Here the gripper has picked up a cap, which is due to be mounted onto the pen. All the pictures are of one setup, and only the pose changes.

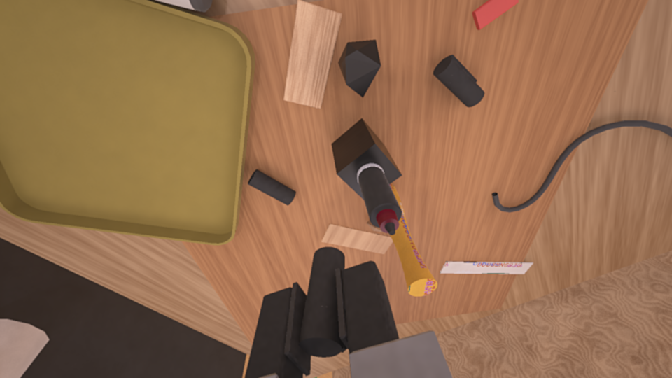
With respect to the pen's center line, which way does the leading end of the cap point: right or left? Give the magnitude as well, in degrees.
8.4° right

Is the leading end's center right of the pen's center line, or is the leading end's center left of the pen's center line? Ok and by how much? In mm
32.0 mm left

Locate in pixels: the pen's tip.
(392, 232)

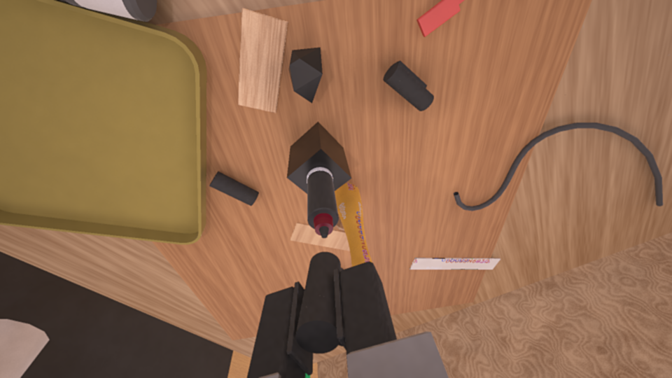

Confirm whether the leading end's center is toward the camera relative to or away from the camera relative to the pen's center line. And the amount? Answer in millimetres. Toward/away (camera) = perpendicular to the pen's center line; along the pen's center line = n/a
1.6 mm away

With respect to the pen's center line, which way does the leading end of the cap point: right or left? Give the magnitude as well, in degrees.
6.1° right

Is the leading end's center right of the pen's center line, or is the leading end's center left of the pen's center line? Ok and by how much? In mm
0.8 mm left

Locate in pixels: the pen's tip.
(324, 236)

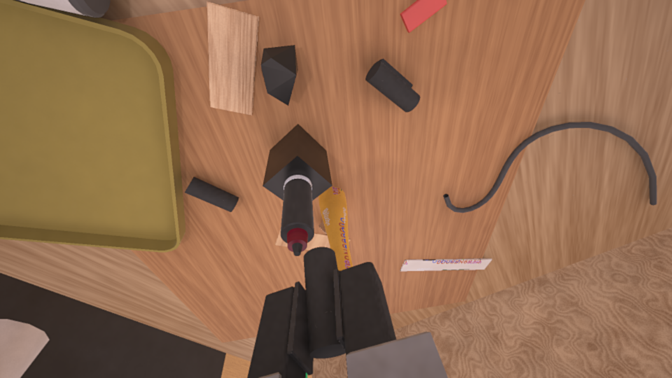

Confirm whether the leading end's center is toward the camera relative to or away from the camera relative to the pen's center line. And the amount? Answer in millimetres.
4.8 mm toward

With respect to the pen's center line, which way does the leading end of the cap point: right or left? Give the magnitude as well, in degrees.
2.6° left

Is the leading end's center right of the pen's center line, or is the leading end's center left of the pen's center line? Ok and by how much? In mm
10.4 mm right

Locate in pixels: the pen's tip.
(297, 254)

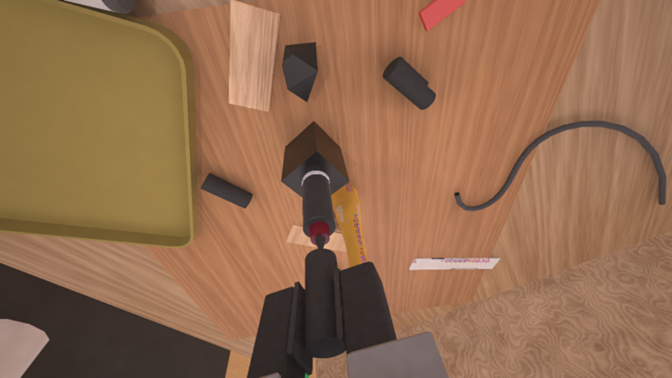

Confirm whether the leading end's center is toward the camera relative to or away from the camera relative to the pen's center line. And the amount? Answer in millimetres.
0.4 mm toward

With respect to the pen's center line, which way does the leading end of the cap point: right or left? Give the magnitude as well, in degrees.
0.2° right

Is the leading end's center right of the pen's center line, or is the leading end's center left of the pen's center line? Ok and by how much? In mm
0.4 mm left

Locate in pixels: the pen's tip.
(320, 247)

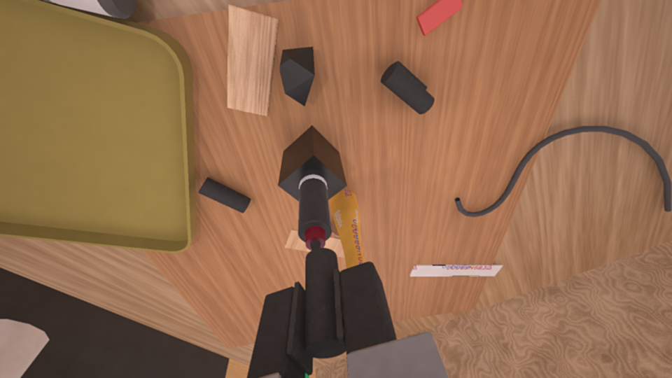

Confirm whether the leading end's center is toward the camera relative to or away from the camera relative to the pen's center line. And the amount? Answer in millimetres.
1.0 mm toward

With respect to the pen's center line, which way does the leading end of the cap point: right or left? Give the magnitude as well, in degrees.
0.0°

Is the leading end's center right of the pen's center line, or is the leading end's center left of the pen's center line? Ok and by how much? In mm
2.4 mm right

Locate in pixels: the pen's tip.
(315, 251)

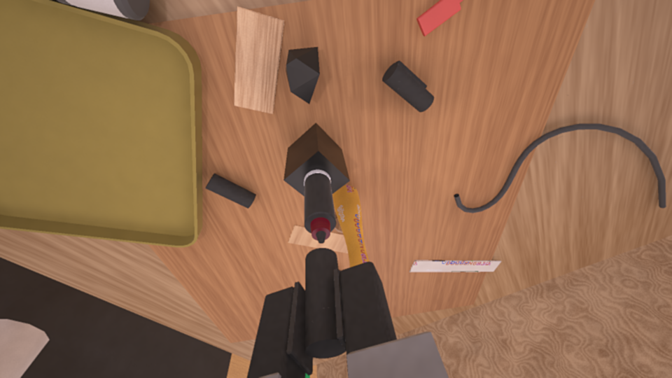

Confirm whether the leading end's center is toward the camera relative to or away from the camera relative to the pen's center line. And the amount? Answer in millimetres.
1.9 mm toward

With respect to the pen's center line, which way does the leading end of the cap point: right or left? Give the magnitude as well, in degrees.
0.0°

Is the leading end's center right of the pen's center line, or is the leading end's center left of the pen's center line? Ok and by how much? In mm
0.6 mm left

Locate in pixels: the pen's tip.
(321, 241)

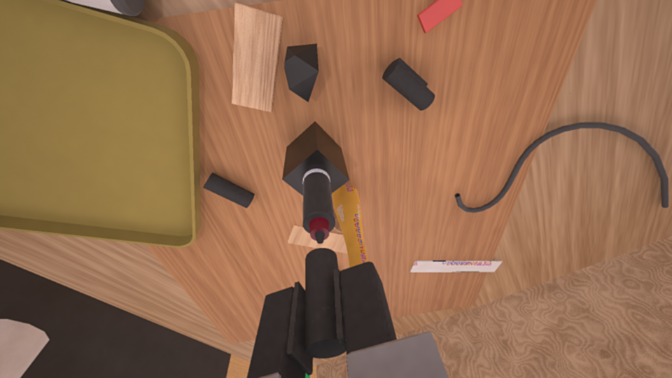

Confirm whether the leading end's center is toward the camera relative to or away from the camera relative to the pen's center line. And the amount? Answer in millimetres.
0.0 mm

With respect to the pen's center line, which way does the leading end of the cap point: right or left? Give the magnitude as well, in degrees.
0.0°

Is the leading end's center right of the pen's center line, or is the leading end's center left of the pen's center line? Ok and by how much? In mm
0.0 mm

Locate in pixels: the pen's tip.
(320, 241)

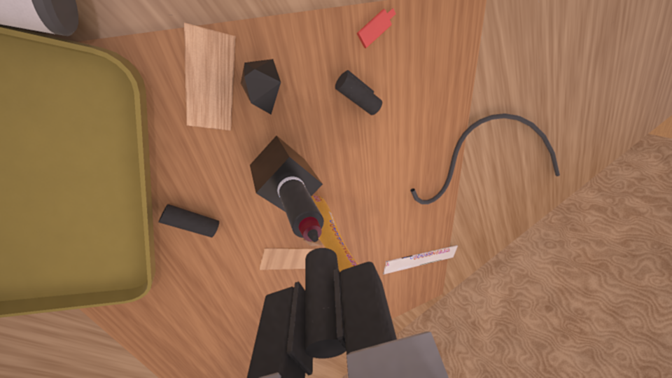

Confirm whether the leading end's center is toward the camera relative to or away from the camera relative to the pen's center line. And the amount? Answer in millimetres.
2.3 mm away

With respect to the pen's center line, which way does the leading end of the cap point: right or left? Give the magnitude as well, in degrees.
16.9° right

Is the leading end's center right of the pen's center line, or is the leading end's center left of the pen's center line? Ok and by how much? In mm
1.2 mm left

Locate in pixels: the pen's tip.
(315, 239)
